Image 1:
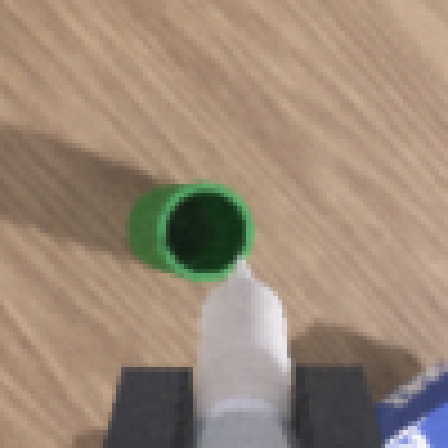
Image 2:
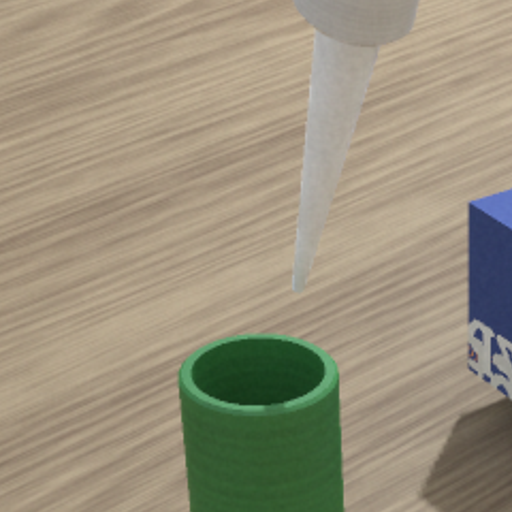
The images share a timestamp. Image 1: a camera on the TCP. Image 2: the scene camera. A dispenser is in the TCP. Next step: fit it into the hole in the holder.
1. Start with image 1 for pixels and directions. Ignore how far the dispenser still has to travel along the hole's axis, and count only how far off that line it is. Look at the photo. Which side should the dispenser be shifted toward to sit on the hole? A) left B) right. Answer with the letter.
A

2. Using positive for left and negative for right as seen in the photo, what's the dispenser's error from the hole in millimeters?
-4.5 mm

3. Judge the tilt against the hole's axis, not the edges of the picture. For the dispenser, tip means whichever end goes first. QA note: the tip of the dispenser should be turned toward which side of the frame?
Left

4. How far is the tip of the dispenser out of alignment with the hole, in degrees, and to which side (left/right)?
11.9 degrees, right

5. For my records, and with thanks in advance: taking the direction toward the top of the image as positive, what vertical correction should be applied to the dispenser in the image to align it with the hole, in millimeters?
+4.6 mm

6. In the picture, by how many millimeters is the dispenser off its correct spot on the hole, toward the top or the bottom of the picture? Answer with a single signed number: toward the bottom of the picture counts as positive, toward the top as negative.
+4.6 mm

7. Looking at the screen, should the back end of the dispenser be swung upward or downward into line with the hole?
upward

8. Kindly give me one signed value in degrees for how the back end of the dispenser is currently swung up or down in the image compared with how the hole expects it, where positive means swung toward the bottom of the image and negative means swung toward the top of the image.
+11.1°
